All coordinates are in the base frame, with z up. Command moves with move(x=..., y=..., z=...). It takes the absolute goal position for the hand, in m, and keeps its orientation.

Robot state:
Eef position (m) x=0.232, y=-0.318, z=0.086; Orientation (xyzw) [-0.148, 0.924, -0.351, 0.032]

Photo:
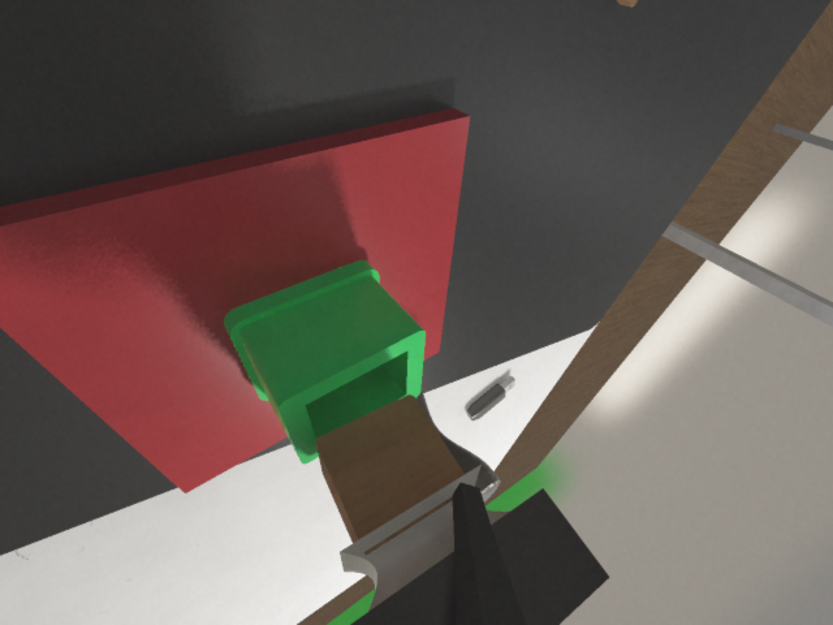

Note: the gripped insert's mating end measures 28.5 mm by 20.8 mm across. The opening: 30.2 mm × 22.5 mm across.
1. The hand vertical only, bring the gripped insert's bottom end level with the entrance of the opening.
move(x=0.232, y=-0.318, z=0.081)
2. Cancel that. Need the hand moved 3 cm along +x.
move(x=0.262, y=-0.318, z=0.086)
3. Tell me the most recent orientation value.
[-0.148, 0.924, -0.351, 0.032]
